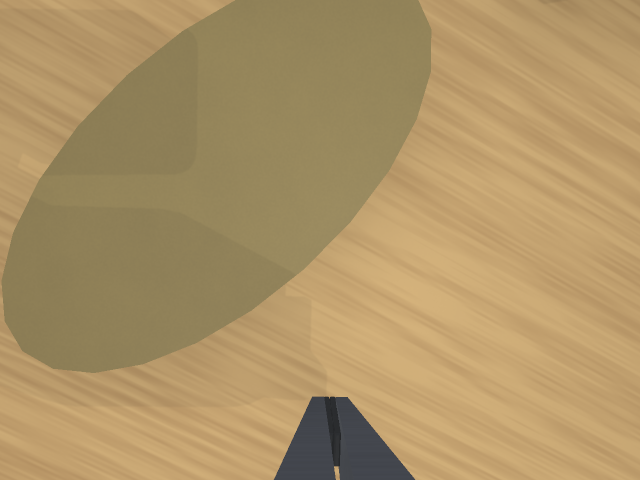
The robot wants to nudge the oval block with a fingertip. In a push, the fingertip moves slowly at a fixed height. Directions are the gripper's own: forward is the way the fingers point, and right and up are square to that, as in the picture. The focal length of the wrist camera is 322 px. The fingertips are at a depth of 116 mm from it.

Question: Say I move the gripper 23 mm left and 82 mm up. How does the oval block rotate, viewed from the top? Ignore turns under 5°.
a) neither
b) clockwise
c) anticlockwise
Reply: c

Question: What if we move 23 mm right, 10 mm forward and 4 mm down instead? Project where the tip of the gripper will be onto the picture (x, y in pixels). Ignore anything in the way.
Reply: (384, 404)

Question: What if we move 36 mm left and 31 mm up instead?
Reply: (228, 323)
